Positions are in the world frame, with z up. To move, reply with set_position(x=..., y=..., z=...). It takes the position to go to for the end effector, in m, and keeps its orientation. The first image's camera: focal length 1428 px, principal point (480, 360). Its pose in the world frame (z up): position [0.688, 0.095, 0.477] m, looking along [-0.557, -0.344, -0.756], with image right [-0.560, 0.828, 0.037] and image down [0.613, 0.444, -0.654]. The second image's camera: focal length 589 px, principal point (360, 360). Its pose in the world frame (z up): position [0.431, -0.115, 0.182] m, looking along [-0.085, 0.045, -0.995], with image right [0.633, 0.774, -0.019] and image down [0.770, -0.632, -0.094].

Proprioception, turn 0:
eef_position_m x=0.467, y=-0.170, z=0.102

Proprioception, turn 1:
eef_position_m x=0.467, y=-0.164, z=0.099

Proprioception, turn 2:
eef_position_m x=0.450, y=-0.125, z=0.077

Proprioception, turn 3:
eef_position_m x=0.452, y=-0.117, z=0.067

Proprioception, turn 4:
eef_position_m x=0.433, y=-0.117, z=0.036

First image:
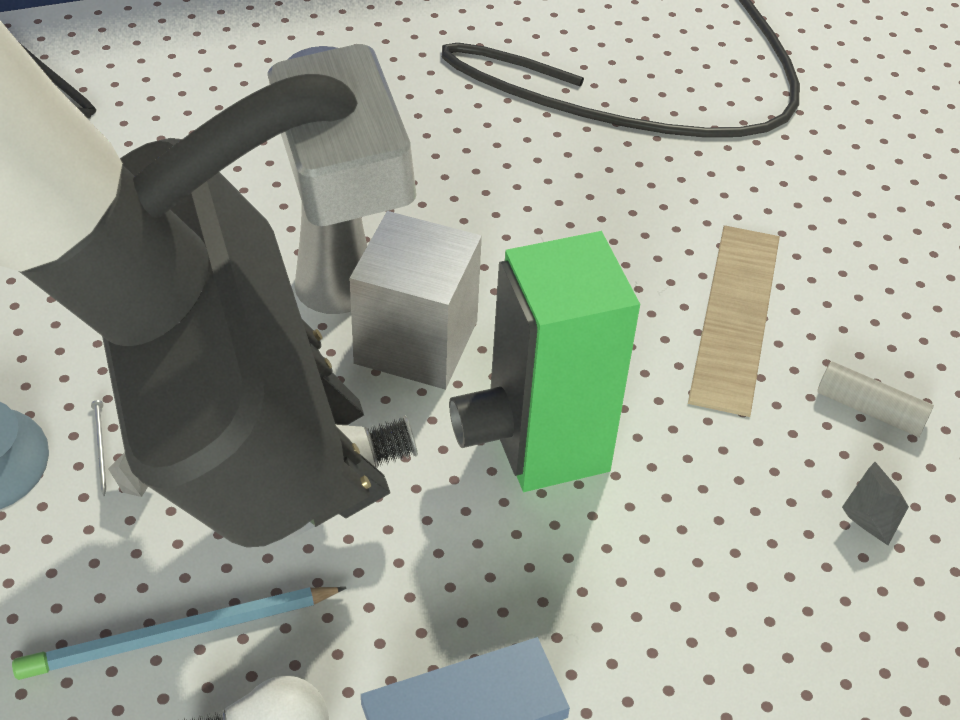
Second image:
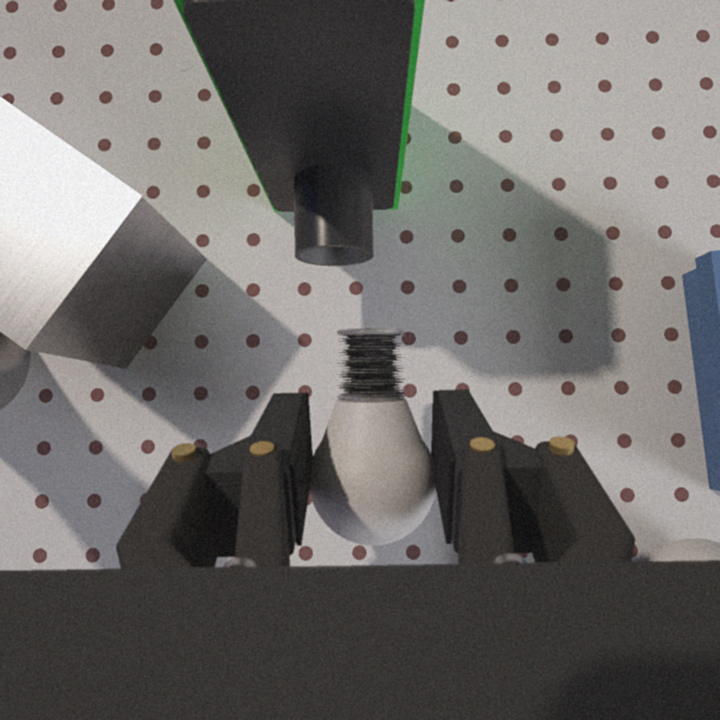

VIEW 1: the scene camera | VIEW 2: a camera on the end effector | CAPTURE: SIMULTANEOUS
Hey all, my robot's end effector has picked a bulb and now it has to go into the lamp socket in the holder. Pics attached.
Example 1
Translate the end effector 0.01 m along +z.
set_position(x=0.433, y=-0.117, z=0.046)
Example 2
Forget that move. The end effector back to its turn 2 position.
set_position(x=0.450, y=-0.125, z=0.077)
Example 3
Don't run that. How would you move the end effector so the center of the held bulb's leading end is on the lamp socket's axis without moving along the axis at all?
set_position(x=0.427, y=-0.124, z=0.025)
